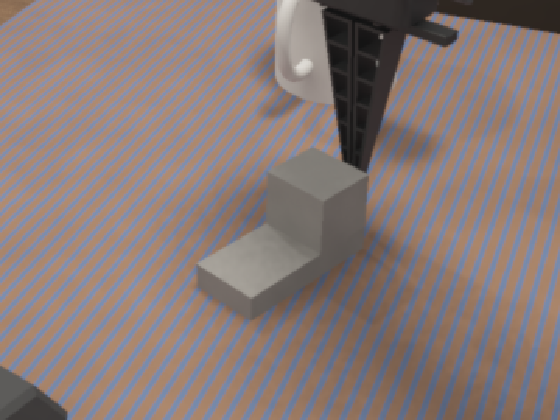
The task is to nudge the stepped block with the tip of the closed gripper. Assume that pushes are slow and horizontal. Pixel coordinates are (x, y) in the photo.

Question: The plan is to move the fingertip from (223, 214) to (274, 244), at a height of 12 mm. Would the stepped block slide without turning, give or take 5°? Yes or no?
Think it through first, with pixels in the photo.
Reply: In the photo, it goes mostly right.
The center of mass is at (299, 228). Projected to the push's height, it's at (298, 239).
The push's line passes below the center of mass.
Pushing right, below the center of mass, turns it counterclockwise.
Answer: No
